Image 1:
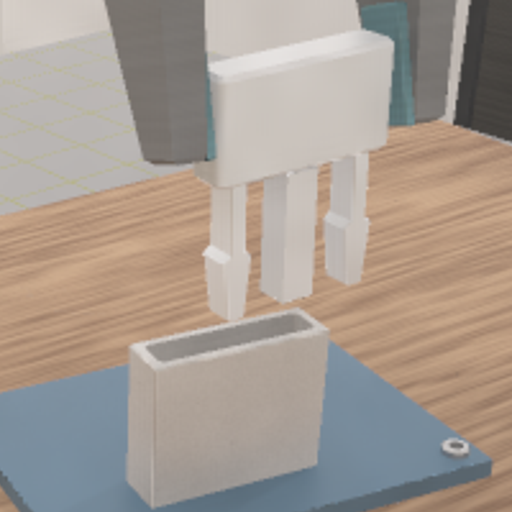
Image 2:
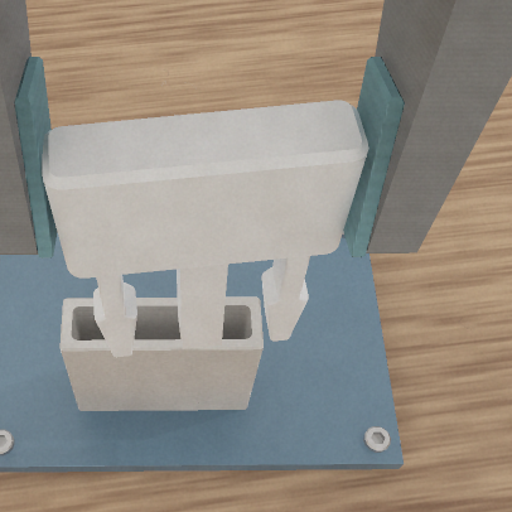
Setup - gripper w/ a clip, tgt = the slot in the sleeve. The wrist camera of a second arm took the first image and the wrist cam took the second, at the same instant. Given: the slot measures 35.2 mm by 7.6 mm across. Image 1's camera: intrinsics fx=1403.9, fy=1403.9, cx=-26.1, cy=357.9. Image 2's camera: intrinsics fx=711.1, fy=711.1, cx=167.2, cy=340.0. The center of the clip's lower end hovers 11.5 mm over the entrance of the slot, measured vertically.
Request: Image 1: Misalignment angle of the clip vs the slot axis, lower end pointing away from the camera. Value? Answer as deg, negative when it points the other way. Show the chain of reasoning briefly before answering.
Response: Lower end at (285, 294)
30 mm back along its center line: (291, 146)
If it were straight, that would be at (297, 146)
The difference has a component of 0.0 px towards the camera
At about 1.89 px/mm, that's 0.0 / 1.89 = 0.0 mm
Its rear end leans asin(0.0 / 30) = 0° that way
So: 0
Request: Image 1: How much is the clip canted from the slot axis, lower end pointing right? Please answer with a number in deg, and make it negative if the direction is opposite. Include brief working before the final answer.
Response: Lower end at (285, 294)
30 mm back along its center line: (291, 146)
If it were straight, that would be at (297, 146)
The difference has a component of 5.8 px left
At about 5.62 px/mm, that's 5.8 / 5.62 = 1.0 mm
Its rear end leans asin(1.0 / 30) = 2° that way, so its lower end points right
So: 2
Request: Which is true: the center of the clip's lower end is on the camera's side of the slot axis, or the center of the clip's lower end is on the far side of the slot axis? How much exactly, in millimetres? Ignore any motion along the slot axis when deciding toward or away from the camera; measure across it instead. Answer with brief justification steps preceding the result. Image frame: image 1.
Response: Image 1: lower end at (285, 294), slot at (230, 336)
Image 2: lower end at (199, 331), slot at (161, 322)
Let g be the gap along the axis, d the offset away from image 1's camera, and s the offset to the right in image 1
s ≈ 10.0 mm
In image 1 it looks 8.7 mm out along the axis: 0.89 g + 0.46 d - 0.01 s = 8.7
In image 2 it looks 6.6 mm across the axis (right is positive): 0.56 d + 0.83 s = 6.6
Solving: g = 11.5 mm, d = -3.0 mm
So: 3.0 mm to the camera's side
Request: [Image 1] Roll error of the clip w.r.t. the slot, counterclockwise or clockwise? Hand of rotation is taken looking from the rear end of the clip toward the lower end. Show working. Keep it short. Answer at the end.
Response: Across its lower end, its midline runs from (218, 315) to (350, 275)
Matched to the slot, that would run from (214, 312) to (354, 277)
So it's rolled about 5° counterclockwise
So: counterclockwise
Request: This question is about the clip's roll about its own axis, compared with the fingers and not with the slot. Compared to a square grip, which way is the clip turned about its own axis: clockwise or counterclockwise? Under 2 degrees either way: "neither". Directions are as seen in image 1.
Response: counterclockwise
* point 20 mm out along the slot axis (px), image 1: (236, 244)
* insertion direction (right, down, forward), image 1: [0.03, 0.88, 0.48]
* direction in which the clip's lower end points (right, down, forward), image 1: [0.07, 0.88, 0.47]
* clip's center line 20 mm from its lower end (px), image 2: (200, 268)
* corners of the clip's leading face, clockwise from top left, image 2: (110, 323), (283, 305), (290, 339), (113, 357)
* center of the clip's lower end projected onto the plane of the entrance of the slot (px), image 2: (197, 359)
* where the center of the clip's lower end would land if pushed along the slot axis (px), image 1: (281, 347)
